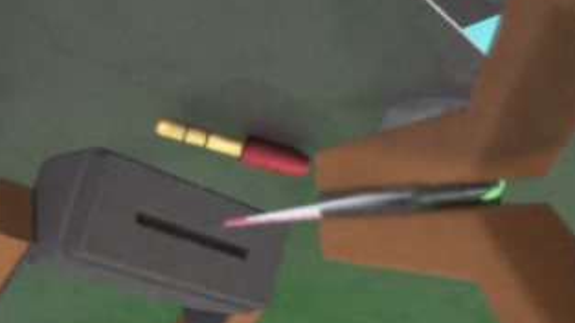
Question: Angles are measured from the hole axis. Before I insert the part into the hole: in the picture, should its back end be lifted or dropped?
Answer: Dropped
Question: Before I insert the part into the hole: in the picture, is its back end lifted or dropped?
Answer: Lifted
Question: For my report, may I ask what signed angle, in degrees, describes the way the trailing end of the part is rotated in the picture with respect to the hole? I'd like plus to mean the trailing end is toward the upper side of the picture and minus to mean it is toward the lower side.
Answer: +3°
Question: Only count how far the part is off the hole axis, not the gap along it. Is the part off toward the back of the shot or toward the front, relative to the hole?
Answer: Toward the back
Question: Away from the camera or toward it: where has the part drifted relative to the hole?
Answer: Away from it
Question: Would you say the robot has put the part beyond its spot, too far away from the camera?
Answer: Yes
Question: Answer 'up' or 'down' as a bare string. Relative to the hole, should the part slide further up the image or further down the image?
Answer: down
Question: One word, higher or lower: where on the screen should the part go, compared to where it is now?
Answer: lower
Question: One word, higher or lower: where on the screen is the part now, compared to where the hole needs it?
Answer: higher
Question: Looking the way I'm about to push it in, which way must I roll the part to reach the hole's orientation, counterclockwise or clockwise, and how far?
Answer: Clockwise, 22°.
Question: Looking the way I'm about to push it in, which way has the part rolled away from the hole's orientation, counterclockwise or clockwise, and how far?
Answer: Counterclockwise, 22°.
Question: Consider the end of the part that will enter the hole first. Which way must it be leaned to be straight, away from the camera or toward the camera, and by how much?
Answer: Toward the camera, 5°
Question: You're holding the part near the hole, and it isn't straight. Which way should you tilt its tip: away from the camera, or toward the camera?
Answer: toward
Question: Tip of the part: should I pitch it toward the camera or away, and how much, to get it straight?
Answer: Toward, 5°
